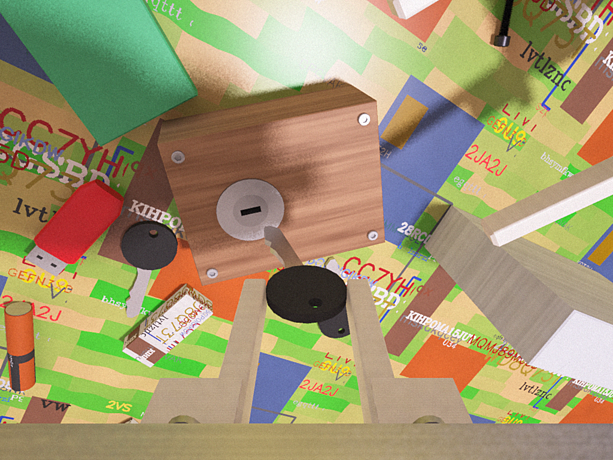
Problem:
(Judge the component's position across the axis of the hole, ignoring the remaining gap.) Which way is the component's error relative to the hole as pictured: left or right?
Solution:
Right
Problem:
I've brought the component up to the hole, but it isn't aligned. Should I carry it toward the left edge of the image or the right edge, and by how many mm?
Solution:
The left edge, 4.1 mm
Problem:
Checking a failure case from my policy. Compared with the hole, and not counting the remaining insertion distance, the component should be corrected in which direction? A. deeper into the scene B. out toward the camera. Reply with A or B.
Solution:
B
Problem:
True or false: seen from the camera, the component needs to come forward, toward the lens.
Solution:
True
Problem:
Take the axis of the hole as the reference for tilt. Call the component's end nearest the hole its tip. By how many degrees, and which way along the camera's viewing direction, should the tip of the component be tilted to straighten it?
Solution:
3° away from the camera
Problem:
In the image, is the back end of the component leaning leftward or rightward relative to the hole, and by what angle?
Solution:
Rightward, 8°
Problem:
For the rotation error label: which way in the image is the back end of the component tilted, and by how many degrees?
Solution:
Right, 8°
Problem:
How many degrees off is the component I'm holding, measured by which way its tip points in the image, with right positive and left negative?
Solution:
-8°
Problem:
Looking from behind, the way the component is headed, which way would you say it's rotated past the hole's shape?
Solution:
Clockwise.
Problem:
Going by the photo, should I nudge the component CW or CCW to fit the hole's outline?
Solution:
Nudge it 9° CCW.
